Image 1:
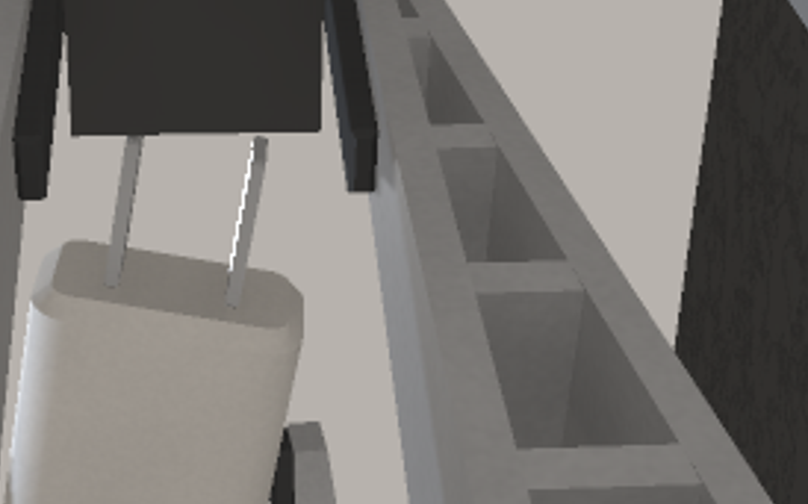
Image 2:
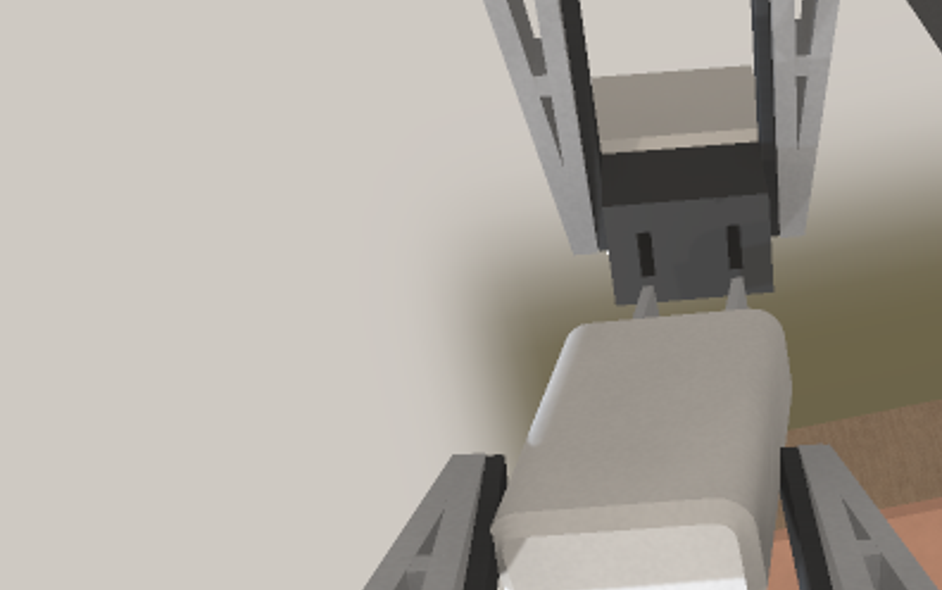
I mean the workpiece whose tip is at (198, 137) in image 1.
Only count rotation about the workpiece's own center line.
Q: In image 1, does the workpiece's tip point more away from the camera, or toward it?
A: Toward
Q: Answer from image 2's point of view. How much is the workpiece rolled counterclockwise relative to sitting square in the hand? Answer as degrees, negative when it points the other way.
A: +10
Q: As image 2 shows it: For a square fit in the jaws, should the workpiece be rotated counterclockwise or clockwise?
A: Clockwise
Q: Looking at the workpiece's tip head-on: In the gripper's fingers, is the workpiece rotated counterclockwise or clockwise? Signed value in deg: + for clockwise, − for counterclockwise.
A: +10
